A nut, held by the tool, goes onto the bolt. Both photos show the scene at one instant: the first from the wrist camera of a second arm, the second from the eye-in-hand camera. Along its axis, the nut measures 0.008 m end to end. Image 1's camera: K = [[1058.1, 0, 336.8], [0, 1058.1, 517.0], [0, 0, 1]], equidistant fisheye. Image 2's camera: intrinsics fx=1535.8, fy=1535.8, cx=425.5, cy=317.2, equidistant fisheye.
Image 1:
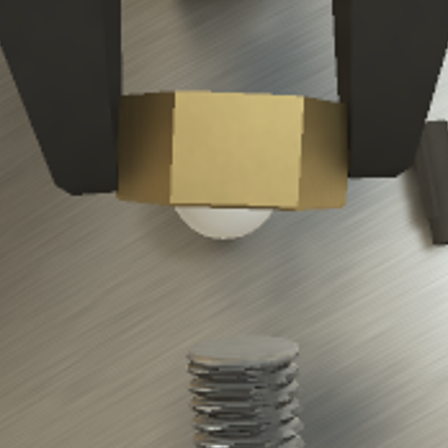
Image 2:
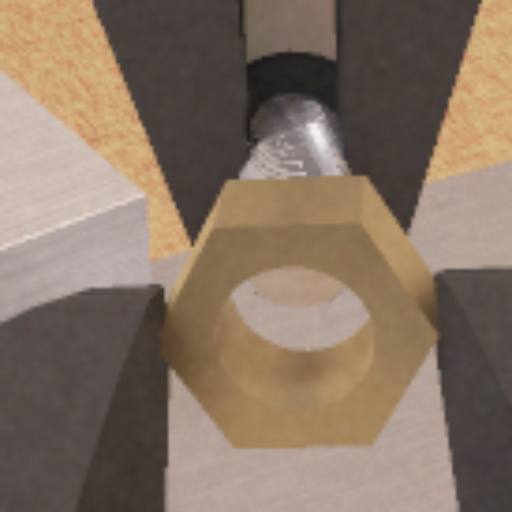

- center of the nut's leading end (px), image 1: (231, 203)
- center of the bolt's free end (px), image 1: (242, 346)
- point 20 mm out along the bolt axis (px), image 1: (230, 110)
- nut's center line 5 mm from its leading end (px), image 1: (234, 141)
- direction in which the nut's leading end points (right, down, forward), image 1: [-0.06, 0.94, 0.33]
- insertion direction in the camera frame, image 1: [0.03, 0.94, 0.35]
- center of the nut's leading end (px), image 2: (304, 284)
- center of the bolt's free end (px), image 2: (298, 255)
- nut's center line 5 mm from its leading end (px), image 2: (298, 316)
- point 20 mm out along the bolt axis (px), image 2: (304, 375)
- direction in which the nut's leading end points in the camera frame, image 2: [0.00, -0.44, 0.90]
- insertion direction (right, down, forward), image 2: [-0.10, -0.43, 0.90]
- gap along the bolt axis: 1.2 cm
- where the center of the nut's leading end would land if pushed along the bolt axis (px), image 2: (300, 217)
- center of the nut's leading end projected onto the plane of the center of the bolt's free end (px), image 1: (239, 353)

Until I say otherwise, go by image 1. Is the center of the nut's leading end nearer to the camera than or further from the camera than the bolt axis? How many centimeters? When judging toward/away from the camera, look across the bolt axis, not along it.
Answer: 0.3 cm nearer

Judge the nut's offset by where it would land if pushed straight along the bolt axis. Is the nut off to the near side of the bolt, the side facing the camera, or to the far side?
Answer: near
